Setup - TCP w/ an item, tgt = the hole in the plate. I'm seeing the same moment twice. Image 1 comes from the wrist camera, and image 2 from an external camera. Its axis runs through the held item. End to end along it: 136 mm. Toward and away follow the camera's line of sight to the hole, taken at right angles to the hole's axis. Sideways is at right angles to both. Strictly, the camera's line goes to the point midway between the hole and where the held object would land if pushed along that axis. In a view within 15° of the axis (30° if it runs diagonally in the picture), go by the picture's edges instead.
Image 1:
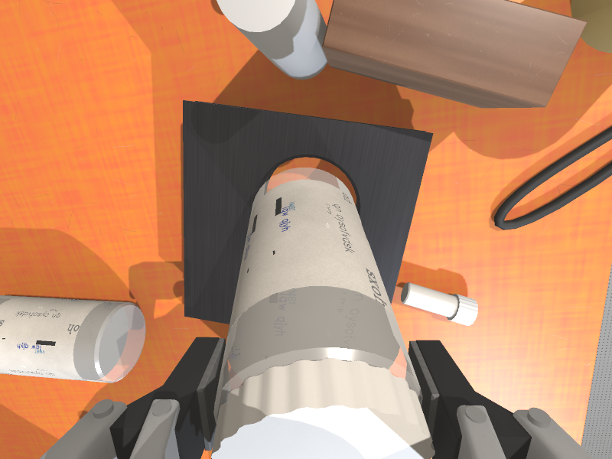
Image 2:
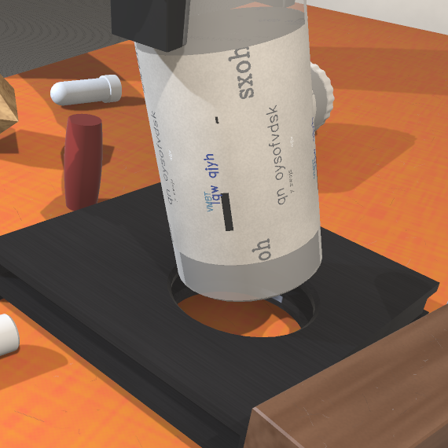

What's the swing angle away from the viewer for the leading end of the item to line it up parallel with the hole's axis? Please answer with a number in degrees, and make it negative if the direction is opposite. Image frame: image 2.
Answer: -3

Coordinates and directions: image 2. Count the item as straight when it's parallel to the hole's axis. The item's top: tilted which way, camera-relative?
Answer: Toward the camera.

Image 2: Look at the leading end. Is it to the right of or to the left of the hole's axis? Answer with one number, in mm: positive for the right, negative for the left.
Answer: 0.2

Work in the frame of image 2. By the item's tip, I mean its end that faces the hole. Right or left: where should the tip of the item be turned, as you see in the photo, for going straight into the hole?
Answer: left

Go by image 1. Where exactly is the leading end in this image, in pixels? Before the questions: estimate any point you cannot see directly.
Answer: [303, 214]

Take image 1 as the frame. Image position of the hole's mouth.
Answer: [307, 207]

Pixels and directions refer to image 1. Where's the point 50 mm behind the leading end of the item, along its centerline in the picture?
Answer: [307, 265]

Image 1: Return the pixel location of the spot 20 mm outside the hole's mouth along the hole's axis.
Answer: [303, 217]

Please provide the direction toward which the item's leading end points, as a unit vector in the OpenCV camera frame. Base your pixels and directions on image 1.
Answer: [-0.04, -0.53, 0.84]

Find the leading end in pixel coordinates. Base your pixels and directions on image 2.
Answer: [249, 263]

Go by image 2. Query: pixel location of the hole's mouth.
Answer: [243, 290]

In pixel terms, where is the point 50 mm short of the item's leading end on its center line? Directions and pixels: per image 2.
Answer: [236, 156]

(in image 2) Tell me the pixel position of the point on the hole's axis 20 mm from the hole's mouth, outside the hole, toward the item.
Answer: [251, 251]

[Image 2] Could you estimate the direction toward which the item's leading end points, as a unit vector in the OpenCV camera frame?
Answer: [0.15, 0.84, 0.52]

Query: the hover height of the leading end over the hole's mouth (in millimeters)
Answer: 13.7 mm

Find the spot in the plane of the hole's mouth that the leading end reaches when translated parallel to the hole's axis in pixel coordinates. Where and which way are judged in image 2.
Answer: [244, 289]

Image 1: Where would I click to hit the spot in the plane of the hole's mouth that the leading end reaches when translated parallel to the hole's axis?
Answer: [306, 208]

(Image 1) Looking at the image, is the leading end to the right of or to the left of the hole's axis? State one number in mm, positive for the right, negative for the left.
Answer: -0.6
